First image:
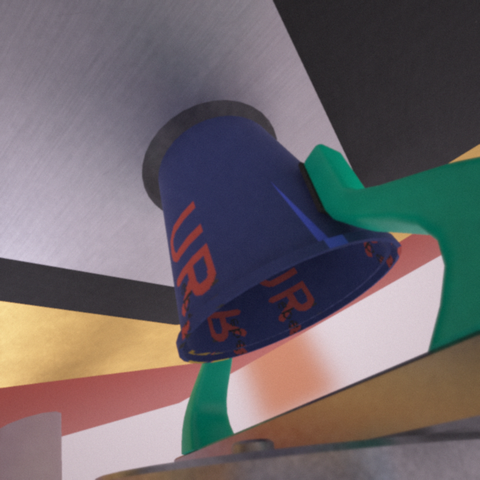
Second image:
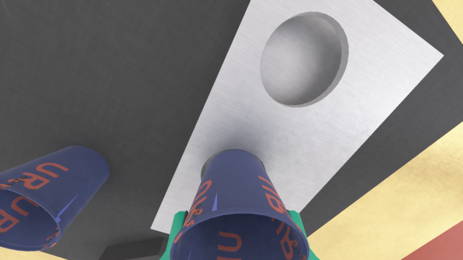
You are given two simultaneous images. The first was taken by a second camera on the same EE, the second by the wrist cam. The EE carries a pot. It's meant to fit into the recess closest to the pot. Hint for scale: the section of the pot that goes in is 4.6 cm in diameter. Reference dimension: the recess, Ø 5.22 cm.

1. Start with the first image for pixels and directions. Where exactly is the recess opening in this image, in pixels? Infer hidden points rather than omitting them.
[214, 171]
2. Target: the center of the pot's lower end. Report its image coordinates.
[219, 174]
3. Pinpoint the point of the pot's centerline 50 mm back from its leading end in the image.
[278, 286]
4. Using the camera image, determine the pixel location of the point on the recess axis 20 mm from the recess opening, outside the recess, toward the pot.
[234, 208]
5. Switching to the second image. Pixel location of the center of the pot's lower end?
[234, 175]
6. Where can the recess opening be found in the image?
[233, 177]
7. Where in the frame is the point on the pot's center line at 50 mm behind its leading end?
[238, 241]
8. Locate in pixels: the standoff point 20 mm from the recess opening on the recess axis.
[234, 197]
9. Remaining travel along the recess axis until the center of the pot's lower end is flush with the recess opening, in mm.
0 mm
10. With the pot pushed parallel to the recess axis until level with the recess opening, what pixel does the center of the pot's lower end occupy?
[234, 174]
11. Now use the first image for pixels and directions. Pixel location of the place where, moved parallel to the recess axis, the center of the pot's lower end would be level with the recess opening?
[219, 174]
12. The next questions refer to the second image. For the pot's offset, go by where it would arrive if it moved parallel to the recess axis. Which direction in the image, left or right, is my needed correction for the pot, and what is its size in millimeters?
Left, 1 mm
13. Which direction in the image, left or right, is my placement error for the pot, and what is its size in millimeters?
Right, 1 mm
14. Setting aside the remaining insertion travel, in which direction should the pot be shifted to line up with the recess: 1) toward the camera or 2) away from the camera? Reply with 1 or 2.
2
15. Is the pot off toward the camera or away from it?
toward
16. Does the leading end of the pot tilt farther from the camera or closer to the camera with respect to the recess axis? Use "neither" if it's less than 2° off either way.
neither
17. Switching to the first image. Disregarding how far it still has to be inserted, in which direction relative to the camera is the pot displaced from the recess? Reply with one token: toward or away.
away
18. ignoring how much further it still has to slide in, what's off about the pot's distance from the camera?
it's too far
